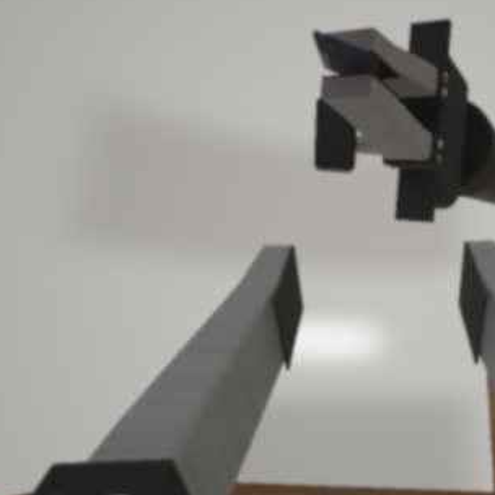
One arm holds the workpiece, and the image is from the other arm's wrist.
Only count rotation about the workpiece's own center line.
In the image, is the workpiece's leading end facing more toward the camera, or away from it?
Toward
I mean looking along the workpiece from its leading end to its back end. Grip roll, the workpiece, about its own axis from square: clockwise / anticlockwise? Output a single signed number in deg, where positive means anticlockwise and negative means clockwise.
-16
